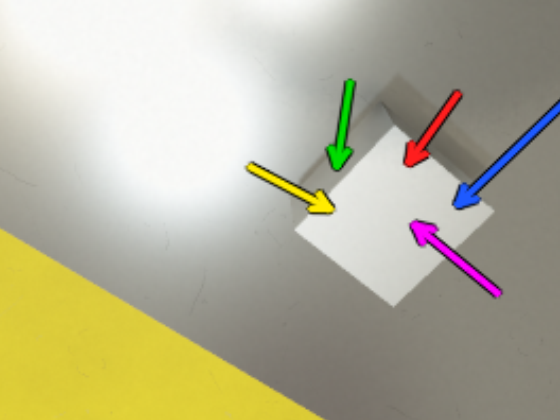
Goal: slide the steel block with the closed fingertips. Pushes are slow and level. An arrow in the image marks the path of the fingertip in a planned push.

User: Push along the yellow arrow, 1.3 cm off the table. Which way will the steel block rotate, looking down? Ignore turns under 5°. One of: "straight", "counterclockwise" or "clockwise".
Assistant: counterclockwise
